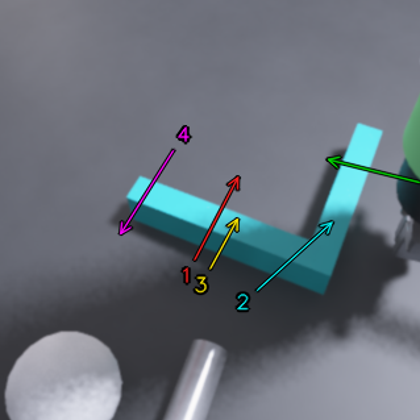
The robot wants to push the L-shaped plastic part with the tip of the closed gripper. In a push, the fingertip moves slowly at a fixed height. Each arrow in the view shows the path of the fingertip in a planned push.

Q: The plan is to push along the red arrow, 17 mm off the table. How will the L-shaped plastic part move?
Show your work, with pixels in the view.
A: The push goes from [194, 259] to [237, 177].
In the view, it goes mostly up.
The center of mass is at [281, 216].
The push's line passes left of the center of mass.
Pushing up, left of the center of mass, turns it clockwise.
Answer: It slides, and turns clockwise by about 30° (seen from above).
